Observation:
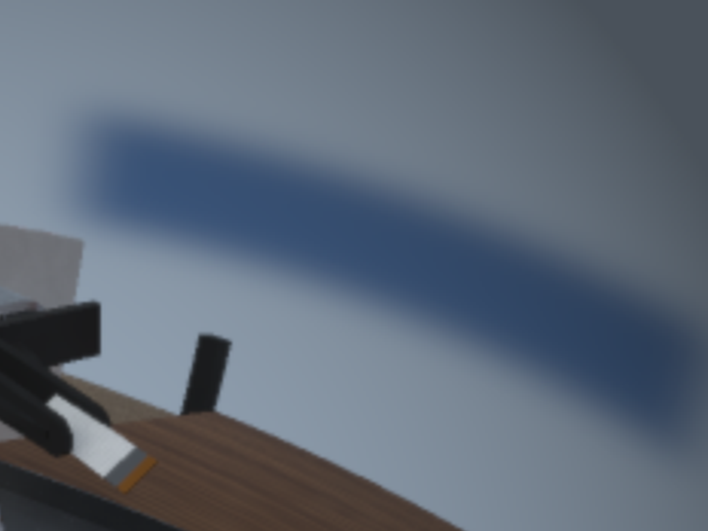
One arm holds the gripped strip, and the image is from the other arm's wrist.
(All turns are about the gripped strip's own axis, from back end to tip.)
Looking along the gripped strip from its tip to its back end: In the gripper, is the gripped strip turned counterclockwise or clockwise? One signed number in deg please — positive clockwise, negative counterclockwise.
-32
